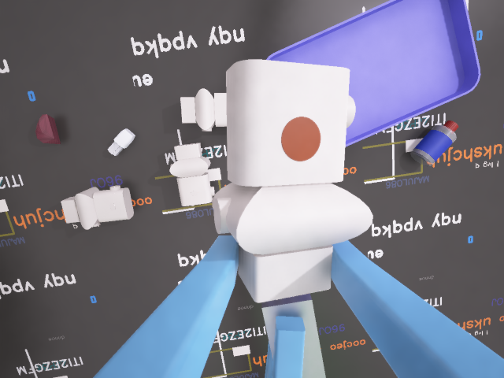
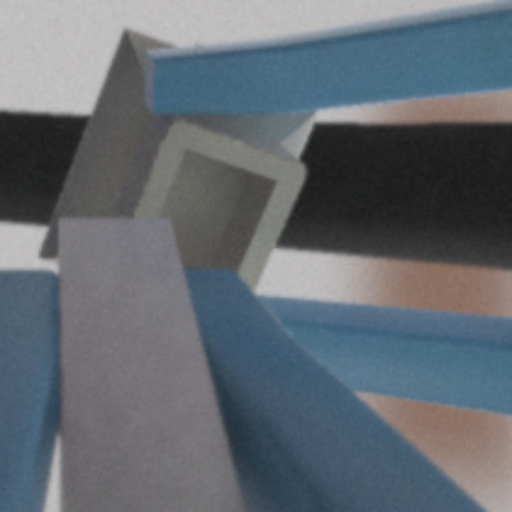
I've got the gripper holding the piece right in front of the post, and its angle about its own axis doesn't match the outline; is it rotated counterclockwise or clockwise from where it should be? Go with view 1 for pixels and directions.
It's rotated 20° counterclockwise from where it should be.

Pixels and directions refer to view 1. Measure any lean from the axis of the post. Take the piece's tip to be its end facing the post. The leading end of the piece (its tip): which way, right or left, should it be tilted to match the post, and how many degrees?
Right, 11°

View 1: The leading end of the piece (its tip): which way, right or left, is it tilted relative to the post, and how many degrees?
Left, 11°

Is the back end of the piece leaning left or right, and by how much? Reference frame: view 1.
Right, 11°

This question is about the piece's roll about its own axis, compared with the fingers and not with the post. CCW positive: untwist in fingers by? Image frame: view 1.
-20°

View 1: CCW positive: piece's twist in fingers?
+20°

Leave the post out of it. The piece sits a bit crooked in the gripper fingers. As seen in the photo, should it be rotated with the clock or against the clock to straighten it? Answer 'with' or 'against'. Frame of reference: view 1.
with

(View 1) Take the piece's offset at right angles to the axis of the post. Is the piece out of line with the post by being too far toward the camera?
Yes

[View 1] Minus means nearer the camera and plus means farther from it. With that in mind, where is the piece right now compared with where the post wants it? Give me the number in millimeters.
-15.1 mm

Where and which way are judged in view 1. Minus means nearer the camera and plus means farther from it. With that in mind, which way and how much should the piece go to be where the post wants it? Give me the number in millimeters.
+15.1 mm
